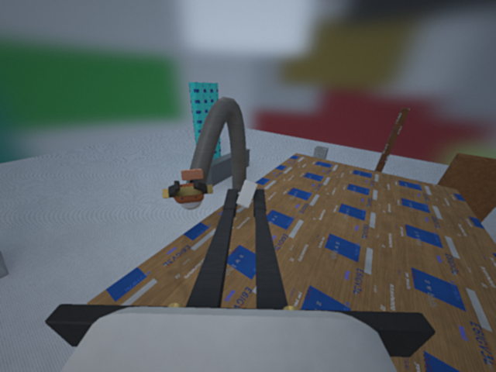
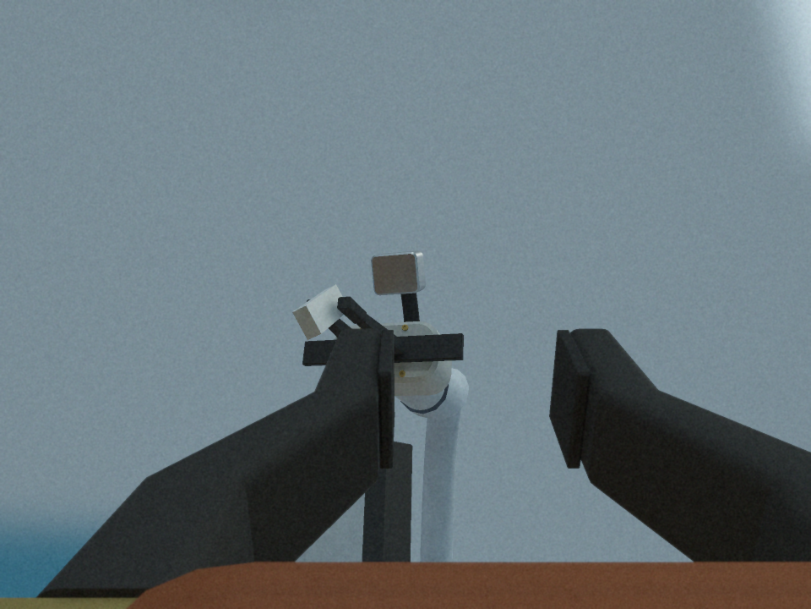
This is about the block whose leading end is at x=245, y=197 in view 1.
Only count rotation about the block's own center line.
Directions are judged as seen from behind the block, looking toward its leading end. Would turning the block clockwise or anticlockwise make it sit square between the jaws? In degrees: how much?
20 deg anticlockwise
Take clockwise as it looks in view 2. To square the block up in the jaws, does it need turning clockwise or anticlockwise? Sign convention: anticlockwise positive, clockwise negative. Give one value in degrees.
-20
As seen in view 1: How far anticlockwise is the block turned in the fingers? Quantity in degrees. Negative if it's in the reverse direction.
-20
